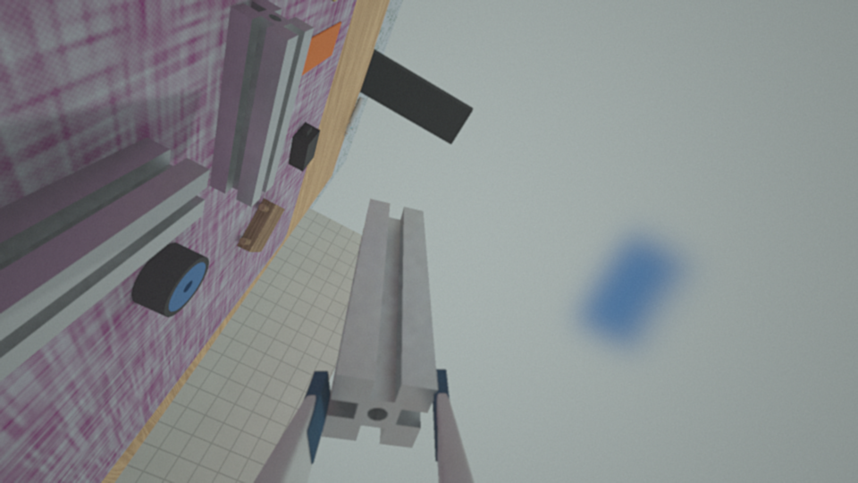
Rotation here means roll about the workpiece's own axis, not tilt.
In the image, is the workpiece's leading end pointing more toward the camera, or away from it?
Away

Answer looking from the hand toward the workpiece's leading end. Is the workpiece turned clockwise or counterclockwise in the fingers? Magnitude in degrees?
16° clockwise

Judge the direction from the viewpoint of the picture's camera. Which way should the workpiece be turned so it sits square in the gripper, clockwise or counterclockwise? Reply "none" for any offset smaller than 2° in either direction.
Counterclockwise

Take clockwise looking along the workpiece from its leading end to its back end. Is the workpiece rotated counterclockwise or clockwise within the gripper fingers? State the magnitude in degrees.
16° counterclockwise

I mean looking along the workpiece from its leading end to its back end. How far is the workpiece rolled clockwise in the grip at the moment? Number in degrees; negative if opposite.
-16
